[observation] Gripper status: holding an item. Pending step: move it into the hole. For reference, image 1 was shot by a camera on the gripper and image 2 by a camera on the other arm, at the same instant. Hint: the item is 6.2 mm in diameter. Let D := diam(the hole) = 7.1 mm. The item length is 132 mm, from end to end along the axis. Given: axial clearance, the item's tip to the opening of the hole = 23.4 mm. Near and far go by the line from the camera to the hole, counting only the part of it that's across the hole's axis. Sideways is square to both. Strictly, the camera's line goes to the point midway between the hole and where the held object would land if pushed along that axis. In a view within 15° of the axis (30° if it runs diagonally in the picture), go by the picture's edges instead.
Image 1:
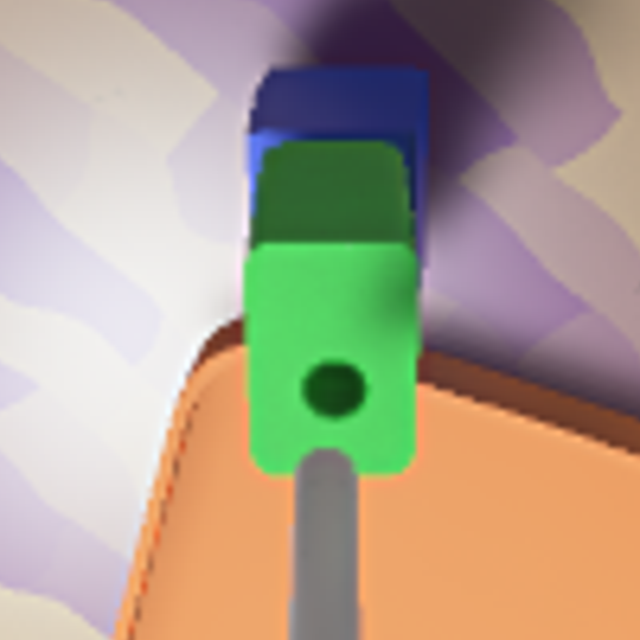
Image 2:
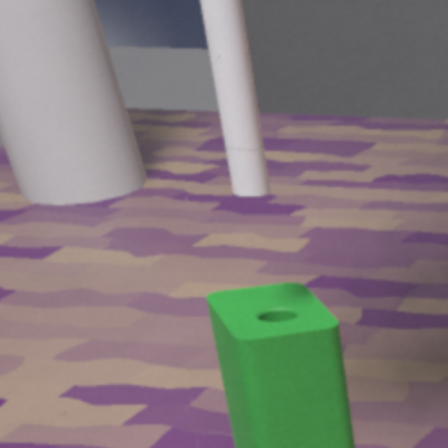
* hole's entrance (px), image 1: [335, 390]
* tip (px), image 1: [325, 474]
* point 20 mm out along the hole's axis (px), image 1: [335, 461]
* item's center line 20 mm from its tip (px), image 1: [325, 565]
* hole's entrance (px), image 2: [277, 314]
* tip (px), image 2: [252, 191]
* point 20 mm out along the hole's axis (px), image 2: [260, 210]
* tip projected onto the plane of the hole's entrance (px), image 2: [272, 315]
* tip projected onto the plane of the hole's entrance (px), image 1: [326, 388]
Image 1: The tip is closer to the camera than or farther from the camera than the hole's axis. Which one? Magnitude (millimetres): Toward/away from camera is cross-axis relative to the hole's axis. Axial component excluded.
0.2 mm closer
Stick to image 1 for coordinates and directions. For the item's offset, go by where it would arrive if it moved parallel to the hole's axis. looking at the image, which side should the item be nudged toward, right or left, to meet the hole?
right
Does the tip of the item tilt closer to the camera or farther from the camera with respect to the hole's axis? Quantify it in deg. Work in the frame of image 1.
0 degrees
